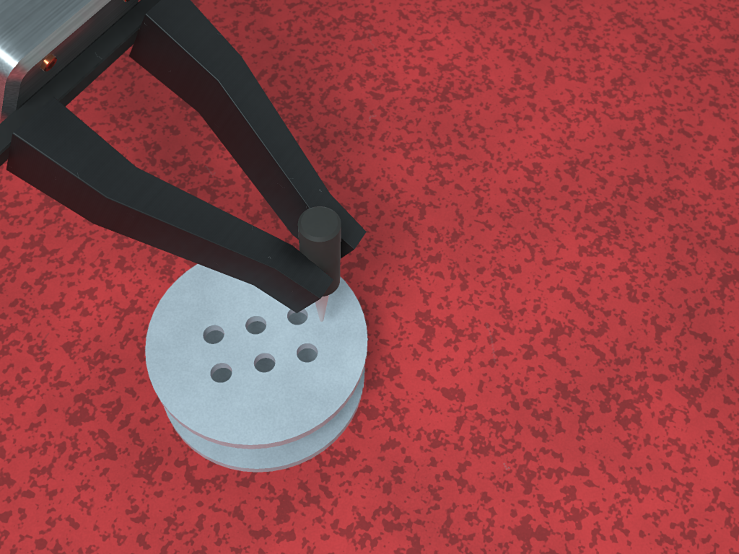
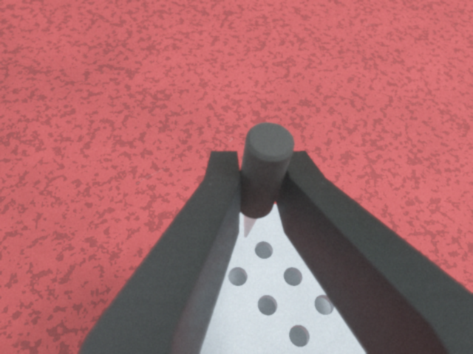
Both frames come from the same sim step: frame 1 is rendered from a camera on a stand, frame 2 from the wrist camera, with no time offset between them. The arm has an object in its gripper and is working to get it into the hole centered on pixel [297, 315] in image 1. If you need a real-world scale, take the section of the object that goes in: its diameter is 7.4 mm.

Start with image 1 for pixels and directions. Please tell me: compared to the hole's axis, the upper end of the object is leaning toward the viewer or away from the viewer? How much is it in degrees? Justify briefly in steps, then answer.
If it were straight, the object would be seen about 28° from end-on
It's seen about 28° from end-on
Its upper end leans 28 - 28 = 0°
Answer: 0°
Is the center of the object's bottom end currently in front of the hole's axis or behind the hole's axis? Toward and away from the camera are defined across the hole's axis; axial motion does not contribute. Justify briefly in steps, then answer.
Image 1: leading end at (321, 319), hole at (297, 315)
Image 2: leading end at (245, 235), hole at (237, 276)
Let g be the gap along the axis, d the offset away from image 1's camera, and s the offset to the right in image 1
s ≈ 9.0 mm
In image 1 it looks -2.3 mm out along the axis: 0.47 g + 0.88 d - 0.03 s = -2.3
In image 2 it looks 16.0 mm out along the axis: 0.31 g - 0.74 d + 0.6 s = 16.0
Solving: g = 12.6 mm, d = -9.0 mm
Answer: In front
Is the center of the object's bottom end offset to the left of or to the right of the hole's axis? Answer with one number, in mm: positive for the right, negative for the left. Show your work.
Leading end at (321, 319), hole at (297, 315)
Gap along the axis ≈ 12.6 mm
Pushed straight in, it lands at (322, 335)
Its miss has a component of 23.4 px to the right
Scale that way ≈ 2.6 px/mm
Offset = 23.4 / 2.6 = 9.0 mm
Answer: +9.0
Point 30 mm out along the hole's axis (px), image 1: (294, 276)
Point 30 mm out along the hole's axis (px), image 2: (245, 249)
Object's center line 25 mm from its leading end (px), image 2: (253, 207)
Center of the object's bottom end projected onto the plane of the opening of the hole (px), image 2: (242, 247)
